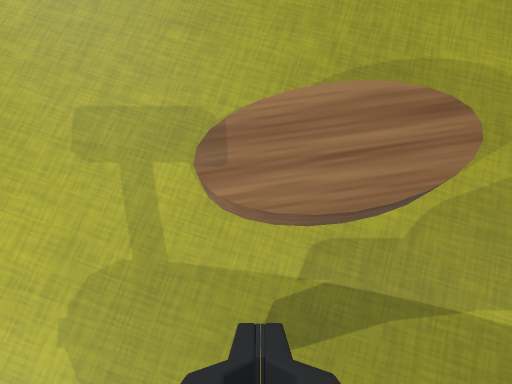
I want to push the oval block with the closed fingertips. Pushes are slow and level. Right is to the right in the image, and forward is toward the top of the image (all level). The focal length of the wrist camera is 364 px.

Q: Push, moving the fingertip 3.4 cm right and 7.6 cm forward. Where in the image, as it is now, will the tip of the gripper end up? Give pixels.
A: (331, 167)

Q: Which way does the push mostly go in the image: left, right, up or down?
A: up

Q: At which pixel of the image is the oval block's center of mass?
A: (334, 154)

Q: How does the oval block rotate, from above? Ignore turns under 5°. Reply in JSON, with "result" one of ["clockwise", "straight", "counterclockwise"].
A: {"result": "straight"}

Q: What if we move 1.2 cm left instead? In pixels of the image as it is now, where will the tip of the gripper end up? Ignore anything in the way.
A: (231, 341)

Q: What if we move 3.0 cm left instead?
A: (187, 341)
